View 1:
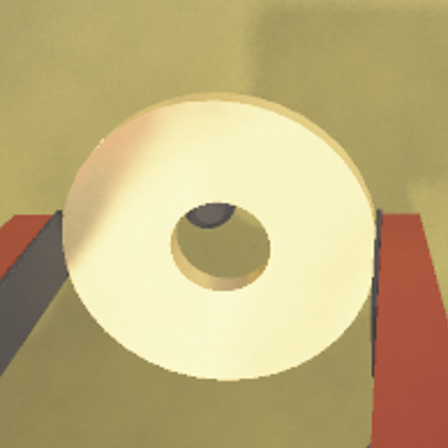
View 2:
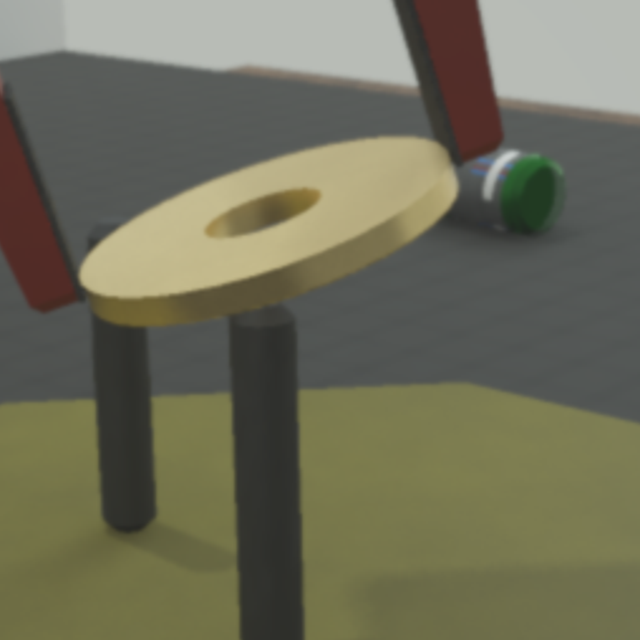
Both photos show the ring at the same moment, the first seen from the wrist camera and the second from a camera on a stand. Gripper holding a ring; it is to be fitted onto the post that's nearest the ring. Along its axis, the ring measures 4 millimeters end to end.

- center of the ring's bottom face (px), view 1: (225, 235)
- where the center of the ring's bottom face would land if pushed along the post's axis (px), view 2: (274, 303)
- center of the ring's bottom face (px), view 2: (272, 241)

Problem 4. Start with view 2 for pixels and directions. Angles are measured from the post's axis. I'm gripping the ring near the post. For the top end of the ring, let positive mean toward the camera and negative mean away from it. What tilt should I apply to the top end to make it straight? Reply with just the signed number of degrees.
-3

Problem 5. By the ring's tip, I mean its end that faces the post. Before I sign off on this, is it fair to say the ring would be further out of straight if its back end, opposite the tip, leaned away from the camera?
No
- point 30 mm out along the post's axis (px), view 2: (254, 75)
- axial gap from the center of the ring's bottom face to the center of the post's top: 0.008 m
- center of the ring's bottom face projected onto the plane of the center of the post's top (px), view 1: (220, 213)
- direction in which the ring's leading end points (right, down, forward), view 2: [0.31, 0.90, 0.30]

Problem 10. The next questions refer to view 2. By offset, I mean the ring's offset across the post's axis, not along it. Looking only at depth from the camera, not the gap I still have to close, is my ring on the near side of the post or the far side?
It's on the near side.
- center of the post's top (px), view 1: (210, 210)

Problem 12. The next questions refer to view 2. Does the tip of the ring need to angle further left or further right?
Further left

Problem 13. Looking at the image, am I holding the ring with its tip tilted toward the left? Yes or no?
No
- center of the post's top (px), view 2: (261, 302)

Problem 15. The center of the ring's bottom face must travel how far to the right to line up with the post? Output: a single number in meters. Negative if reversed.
-0.002

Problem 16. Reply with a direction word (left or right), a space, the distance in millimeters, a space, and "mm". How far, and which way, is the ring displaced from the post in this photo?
right 2 mm
